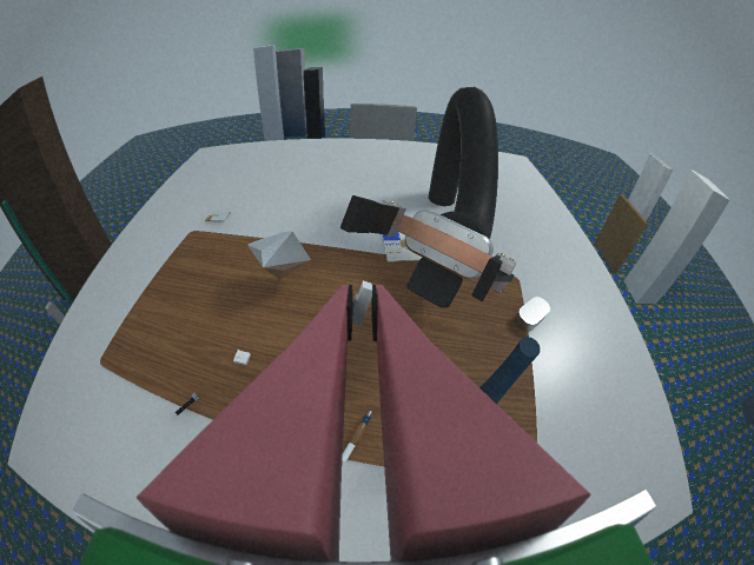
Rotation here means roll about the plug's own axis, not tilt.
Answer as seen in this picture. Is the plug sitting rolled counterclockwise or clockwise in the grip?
Clockwise
